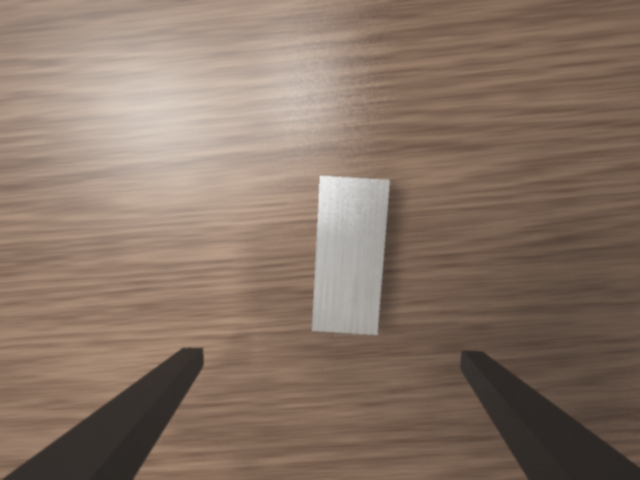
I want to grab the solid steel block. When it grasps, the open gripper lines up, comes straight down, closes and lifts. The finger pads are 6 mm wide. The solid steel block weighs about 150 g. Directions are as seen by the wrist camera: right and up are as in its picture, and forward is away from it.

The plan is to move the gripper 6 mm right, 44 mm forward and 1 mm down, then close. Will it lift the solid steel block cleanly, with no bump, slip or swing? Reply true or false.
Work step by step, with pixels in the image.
Open fingertips: (255, 322) and (433, 324)
Their height above the table: 10 mm
Way in: clear.
The fingers overlap it by 4 mm from their tips.
Width at the pads: 23 mm
Once gripped, the pads press on it head-on.
Weight: about 150 g
Center of mass: (348, 253), 26 mm horizontally from the middle of where it's gripped
The pads can hold that.
Answer: true
